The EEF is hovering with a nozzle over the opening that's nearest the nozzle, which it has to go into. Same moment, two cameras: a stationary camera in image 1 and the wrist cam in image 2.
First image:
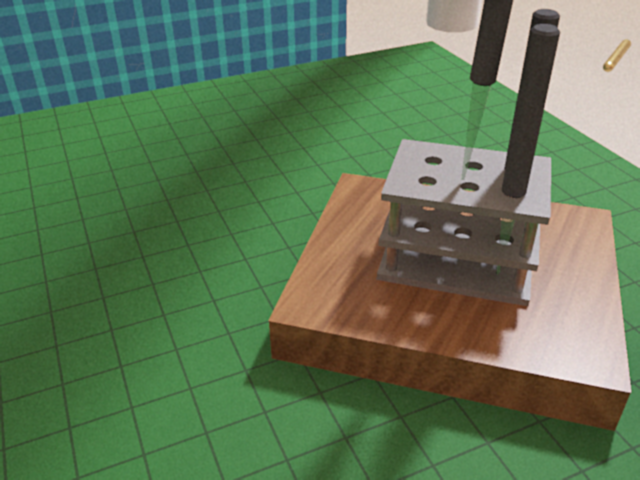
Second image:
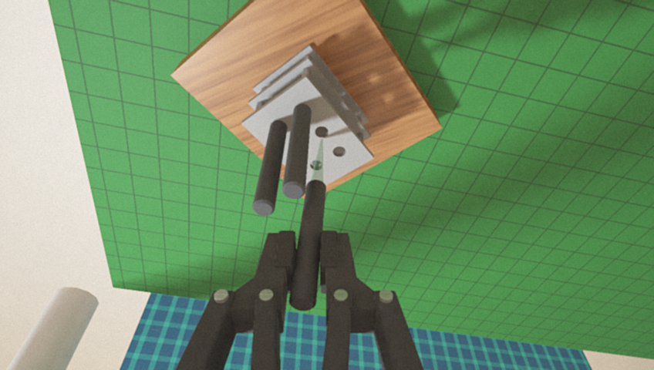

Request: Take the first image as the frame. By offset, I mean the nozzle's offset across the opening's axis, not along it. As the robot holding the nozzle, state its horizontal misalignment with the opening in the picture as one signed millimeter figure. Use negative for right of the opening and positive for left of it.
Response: +3.3 mm

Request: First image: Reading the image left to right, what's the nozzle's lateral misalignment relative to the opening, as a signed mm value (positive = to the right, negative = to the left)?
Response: -3.3 mm

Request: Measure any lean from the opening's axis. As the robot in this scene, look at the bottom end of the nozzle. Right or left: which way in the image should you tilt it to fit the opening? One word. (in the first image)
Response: right

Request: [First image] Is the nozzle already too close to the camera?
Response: No

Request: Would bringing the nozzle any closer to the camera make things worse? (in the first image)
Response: No
